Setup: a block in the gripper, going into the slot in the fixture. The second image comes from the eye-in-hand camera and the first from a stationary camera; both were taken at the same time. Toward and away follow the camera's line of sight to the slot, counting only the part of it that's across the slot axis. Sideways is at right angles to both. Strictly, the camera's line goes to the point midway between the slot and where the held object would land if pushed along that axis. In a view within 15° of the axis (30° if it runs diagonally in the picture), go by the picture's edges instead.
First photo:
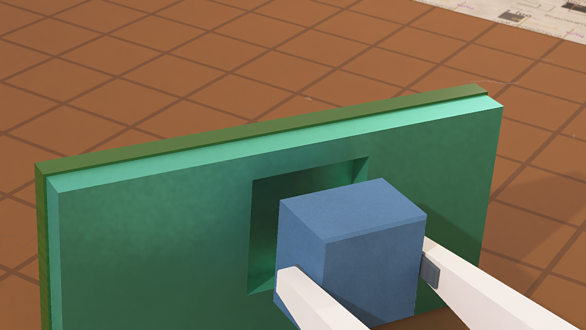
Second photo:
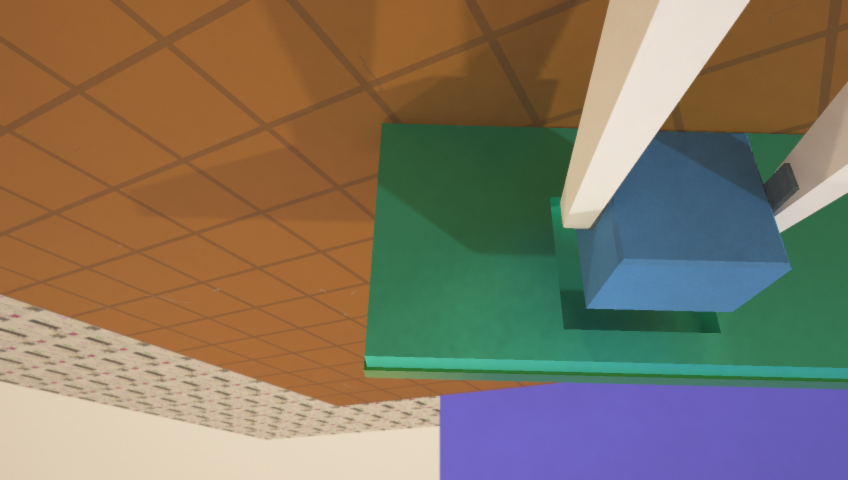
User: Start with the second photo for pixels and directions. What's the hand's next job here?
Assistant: It's lined up and straight, so push it straight in.
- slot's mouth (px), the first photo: [307, 225]
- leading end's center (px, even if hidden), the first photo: [326, 238]
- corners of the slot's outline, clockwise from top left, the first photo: [252, 180], [369, 156], [357, 267], [246, 295]
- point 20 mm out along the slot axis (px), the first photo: [343, 260]
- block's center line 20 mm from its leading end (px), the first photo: [363, 273]
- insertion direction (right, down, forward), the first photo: [-0.48, -0.43, 0.76]
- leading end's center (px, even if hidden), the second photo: [645, 247]
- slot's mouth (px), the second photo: [629, 260]
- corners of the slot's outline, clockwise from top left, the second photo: [549, 196], [687, 200], [721, 333], [563, 329]
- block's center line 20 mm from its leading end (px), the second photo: [680, 202]
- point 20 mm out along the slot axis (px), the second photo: [660, 220]
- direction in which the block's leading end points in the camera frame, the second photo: [-0.02, 0.48, 0.88]
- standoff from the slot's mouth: 10 mm
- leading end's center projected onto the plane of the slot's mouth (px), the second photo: [630, 266]
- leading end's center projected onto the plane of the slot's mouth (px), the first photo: [308, 221]
